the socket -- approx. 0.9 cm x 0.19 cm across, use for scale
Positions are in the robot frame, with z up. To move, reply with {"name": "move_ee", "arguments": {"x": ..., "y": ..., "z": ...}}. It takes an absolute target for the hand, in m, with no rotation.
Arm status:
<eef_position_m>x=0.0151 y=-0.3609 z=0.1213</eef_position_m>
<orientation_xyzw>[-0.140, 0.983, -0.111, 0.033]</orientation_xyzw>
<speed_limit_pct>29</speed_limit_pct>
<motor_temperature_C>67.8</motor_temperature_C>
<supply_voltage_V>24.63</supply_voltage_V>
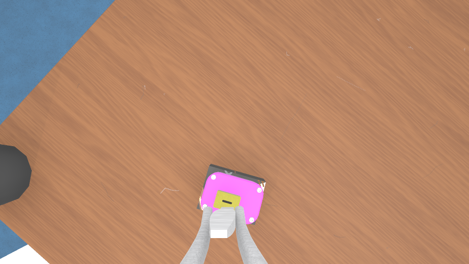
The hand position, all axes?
x=0.0151 y=-0.3609 z=0.1213

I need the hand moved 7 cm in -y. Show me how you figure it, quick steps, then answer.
Now at x=0.0151 y=-0.3609 z=0.1213
Move by x=0.0000 y=-0.0700 z=0.0000
x: 0.0151 + 0.0000 = 0.0151
y: -0.3609 - 0.0700 = -0.4309
z: 0.1213 + 0.0000 = 0.1213
So: {"name": "move_ee", "arguments": {"x": 0.0151, "y": -0.4309, "z": 0.1213}}
